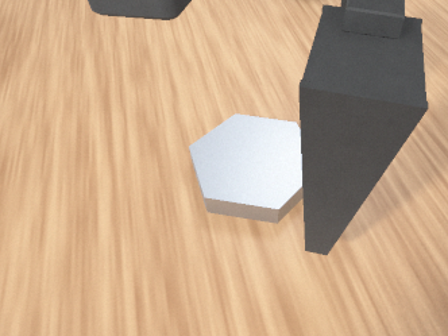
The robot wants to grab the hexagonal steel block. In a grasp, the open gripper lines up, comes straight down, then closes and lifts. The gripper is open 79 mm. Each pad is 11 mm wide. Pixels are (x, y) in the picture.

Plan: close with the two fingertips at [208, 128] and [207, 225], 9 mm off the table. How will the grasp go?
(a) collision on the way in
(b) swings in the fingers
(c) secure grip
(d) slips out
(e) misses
d
